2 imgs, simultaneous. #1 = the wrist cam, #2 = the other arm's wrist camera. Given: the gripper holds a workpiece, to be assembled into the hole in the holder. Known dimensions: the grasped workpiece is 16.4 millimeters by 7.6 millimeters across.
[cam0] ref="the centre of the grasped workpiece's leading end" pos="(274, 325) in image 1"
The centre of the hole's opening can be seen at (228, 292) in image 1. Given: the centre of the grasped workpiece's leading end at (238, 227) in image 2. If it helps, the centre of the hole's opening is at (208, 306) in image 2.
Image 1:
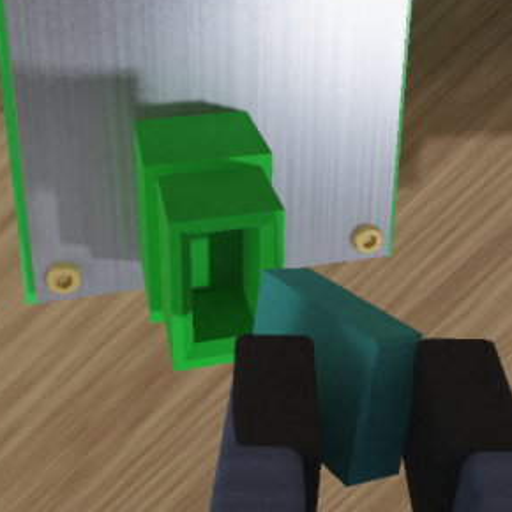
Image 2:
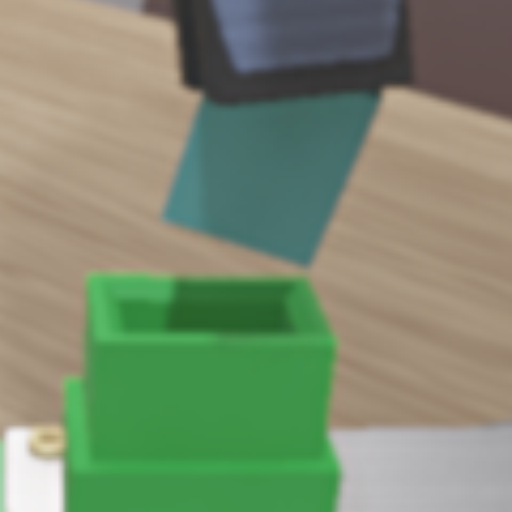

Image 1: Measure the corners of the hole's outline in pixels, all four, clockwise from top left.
(192, 240), (262, 232), (261, 340), (195, 350)
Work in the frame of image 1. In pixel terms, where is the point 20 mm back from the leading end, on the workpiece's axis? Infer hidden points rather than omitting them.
(370, 397)
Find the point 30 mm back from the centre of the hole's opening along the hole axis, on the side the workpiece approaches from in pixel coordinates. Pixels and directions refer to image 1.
(281, 451)
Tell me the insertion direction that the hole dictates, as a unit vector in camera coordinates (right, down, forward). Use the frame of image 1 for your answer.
[-0.24, -0.32, 0.92]
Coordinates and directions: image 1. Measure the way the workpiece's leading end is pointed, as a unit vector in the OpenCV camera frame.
[-0.53, -0.12, 0.84]
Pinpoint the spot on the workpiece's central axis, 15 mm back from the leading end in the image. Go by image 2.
(282, 114)
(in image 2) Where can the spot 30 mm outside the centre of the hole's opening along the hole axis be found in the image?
(228, 43)
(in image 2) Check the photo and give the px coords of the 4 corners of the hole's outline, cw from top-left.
(117, 285), (285, 287), (302, 328), (124, 327)
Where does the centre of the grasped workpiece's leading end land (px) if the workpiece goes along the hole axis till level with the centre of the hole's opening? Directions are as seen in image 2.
(230, 323)
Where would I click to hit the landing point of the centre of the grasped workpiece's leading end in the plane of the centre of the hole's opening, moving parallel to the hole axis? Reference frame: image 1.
(254, 278)
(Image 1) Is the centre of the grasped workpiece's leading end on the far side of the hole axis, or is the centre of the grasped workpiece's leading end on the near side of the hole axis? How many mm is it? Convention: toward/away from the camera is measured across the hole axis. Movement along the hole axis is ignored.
Near side, 0.6 mm
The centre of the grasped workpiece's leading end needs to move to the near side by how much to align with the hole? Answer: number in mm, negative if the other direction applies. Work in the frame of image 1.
-0.6
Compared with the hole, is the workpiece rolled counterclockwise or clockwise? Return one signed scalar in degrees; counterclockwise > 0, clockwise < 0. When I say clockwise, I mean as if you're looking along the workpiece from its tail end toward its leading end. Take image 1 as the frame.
-15
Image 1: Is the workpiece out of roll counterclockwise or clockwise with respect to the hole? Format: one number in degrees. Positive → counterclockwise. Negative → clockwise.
-15
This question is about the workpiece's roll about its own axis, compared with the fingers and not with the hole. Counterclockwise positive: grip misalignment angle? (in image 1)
-9°
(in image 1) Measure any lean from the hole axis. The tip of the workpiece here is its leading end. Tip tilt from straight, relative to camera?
4° away from the camera.
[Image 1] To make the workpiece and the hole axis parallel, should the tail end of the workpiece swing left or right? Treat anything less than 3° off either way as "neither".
Left
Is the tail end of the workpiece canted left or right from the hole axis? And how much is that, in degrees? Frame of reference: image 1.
Right, 20°
